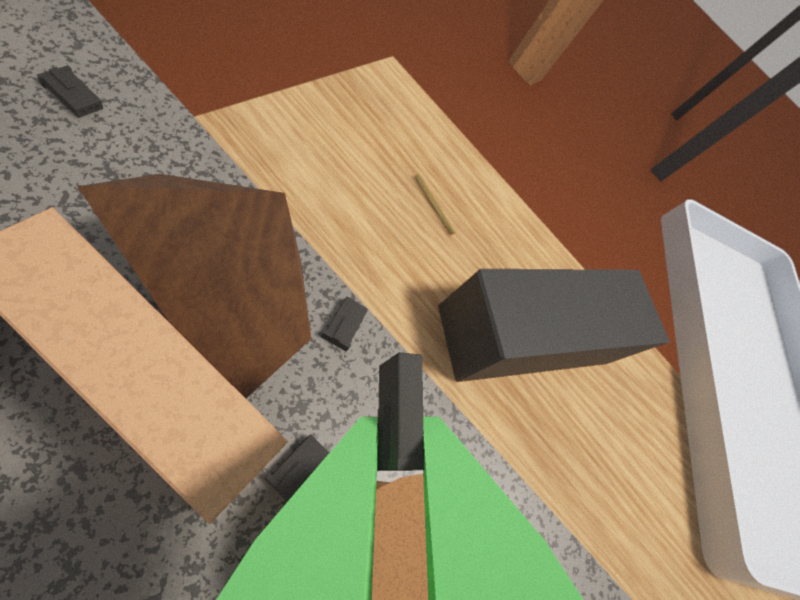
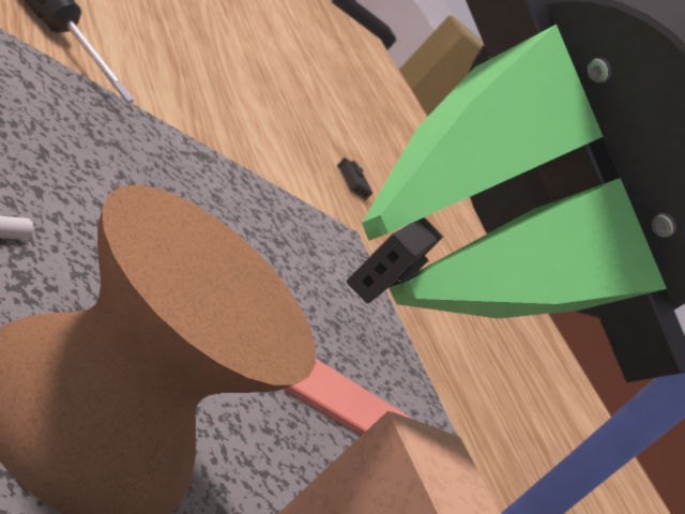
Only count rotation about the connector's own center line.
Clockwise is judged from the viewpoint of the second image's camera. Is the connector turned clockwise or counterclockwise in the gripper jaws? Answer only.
Counterclockwise
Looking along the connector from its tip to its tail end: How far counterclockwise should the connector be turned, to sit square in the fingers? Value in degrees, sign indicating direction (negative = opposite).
-22
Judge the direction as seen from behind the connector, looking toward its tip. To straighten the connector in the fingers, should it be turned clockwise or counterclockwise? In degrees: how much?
Counterclockwise, 22°
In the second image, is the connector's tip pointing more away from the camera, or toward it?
Toward
